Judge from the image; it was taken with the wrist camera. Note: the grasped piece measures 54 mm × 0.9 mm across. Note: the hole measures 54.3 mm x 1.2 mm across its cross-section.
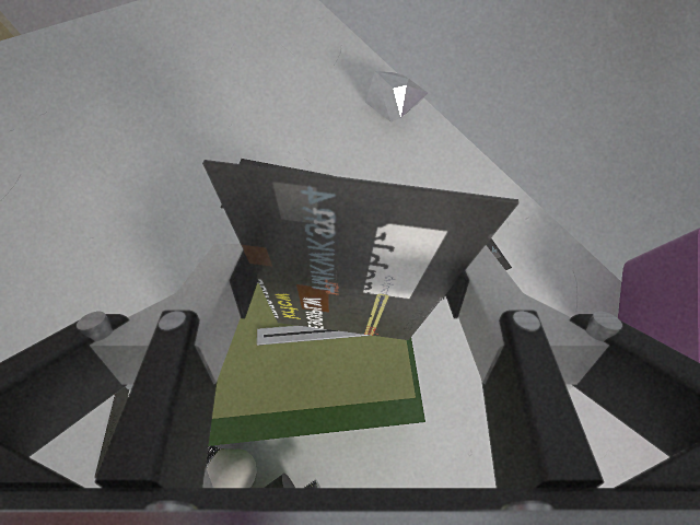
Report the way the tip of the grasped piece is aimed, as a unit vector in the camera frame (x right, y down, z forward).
[-0.05, 0.49, 0.87]
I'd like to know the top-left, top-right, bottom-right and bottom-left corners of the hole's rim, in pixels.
[266, 334], [377, 325], [378, 327], [265, 337]
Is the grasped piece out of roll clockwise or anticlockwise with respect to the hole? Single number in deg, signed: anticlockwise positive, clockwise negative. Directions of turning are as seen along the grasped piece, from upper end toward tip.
-12
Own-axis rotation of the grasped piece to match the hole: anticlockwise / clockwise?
Anticlockwise
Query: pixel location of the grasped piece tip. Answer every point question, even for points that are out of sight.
[343, 330]
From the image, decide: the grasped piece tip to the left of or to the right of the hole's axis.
Right
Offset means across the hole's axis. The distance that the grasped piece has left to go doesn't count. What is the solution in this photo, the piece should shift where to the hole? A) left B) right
A
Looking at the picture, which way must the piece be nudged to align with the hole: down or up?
Up
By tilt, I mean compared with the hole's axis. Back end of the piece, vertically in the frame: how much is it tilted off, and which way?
6°, up
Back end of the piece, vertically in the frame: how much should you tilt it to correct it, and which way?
6°, down
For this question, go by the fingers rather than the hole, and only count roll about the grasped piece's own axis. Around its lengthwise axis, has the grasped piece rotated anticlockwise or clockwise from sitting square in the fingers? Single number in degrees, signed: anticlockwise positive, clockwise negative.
-7
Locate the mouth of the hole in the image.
[322, 331]
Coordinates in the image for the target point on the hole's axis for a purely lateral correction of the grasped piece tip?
[321, 322]
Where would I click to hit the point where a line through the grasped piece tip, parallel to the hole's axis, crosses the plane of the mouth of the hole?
[342, 337]
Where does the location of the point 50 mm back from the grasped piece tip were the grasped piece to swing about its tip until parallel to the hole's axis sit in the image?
[348, 294]
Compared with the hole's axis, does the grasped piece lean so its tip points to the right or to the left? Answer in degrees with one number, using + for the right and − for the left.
0
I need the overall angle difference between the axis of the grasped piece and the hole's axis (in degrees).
6 degrees
